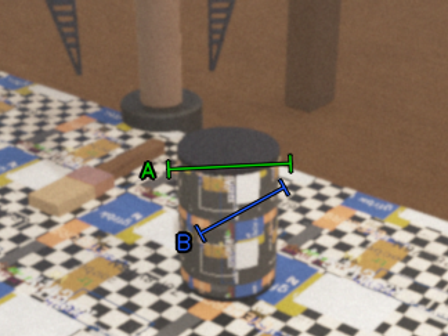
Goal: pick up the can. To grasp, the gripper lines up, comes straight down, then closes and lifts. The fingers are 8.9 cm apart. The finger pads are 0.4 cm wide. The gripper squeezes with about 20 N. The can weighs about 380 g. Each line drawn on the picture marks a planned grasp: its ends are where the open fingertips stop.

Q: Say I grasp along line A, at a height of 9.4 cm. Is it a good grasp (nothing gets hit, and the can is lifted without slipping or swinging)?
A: Yes
